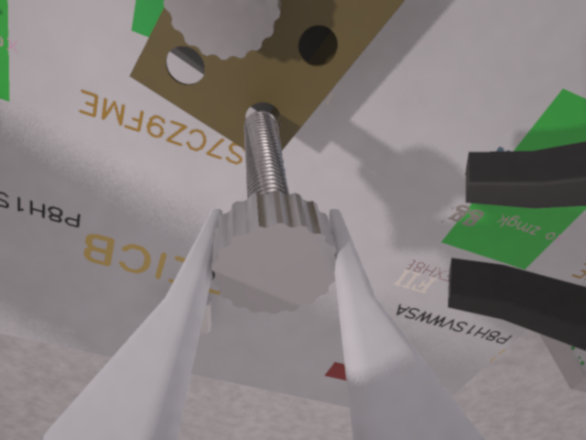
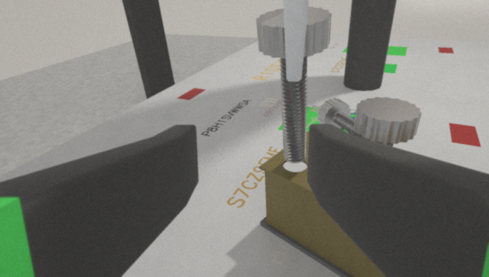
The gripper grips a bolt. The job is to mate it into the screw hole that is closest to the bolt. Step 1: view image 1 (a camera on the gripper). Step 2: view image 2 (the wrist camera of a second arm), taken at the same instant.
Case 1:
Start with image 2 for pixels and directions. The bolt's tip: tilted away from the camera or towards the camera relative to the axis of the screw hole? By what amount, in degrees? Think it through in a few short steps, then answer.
If it were straight, the bolt would be seen about 56° from end-on
It's seen about 50° from end-on
Its tail end leans 56 - 50 = 6° towards the camera, so its tip points away from the camera
Final answer: Away, 6°
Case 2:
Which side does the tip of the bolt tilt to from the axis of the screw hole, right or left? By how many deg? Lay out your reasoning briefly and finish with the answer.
Tip at [294, 156]
50 mm back along its center line: [293, 93]
If it were straight, that would be at [296, 89]
The difference has a component of 2.5 px left
At about 1.65 px/mm, that's 2.5 / 1.65 = 1.5 mm
Its tail end leans asin(1.5 / 50) = 2° that way, so its tip points right
Final answer: Right, 2°
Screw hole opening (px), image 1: [263, 119]
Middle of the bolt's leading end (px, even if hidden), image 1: [260, 125]
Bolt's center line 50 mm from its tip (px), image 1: [267, 186]
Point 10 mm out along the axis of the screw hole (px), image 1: [262, 128]
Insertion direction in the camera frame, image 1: [0.00, -0.61, 0.79]
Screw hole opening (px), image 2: [295, 164]
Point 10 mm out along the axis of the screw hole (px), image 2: [295, 153]
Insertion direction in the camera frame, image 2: [0.06, 0.86, 0.51]
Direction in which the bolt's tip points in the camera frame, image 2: [0.11, 0.80, 0.59]
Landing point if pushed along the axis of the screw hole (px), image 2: [294, 163]
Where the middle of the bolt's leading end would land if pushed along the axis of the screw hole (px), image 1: [261, 120]
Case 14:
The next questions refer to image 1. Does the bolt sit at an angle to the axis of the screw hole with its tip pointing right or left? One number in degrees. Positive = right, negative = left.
-7
